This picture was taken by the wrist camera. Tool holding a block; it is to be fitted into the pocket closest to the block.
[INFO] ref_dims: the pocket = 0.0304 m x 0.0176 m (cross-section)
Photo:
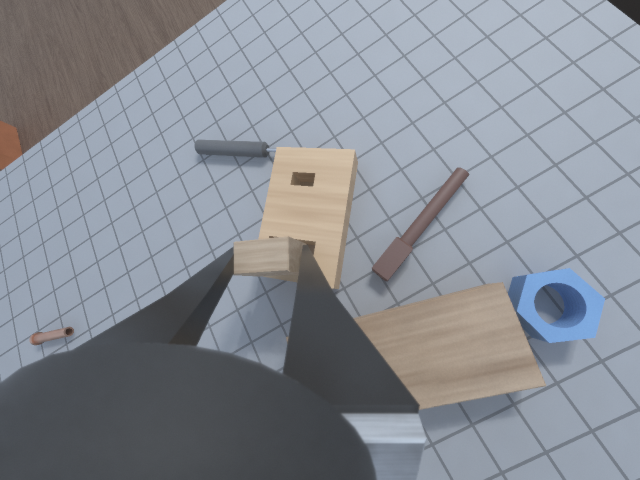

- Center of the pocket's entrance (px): (289, 252)
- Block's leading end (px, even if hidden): (283, 260)
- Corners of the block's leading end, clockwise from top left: (261, 249), (305, 245), (306, 272), (261, 275)
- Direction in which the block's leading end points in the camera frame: [0.28, 0.15, 0.95]
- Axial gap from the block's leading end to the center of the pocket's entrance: 7 mm
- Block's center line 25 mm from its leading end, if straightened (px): (264, 254)
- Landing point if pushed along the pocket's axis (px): (287, 262)
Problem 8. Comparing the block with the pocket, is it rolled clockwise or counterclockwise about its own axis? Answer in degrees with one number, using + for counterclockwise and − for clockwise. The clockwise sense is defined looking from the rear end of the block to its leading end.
12
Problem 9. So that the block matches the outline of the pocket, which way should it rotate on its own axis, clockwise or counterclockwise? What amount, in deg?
Clockwise, 12 degrees
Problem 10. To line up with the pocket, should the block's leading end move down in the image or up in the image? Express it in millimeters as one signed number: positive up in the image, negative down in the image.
6
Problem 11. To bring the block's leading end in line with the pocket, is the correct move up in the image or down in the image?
Up
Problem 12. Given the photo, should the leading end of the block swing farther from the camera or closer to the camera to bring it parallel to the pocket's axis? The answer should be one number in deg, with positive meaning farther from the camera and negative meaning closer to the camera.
1
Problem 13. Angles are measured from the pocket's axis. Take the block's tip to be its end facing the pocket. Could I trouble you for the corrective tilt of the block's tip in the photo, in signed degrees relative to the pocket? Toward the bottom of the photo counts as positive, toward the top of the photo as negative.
+3°
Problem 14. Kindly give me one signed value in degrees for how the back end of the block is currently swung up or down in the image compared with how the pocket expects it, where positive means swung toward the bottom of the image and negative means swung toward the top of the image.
+3°
